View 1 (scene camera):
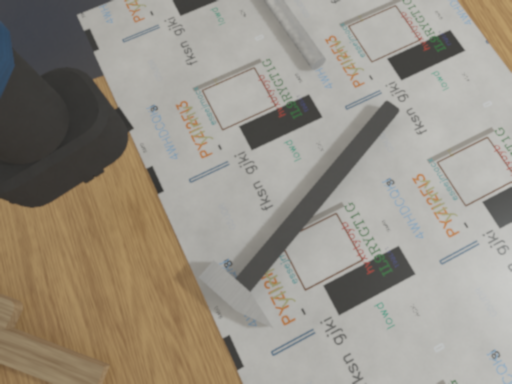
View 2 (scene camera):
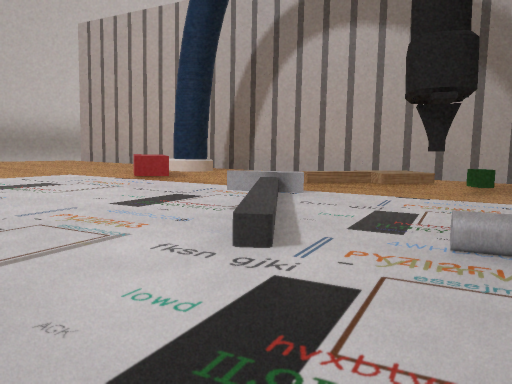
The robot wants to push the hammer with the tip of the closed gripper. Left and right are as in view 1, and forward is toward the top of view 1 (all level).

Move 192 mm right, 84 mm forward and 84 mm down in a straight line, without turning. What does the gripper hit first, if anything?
The table
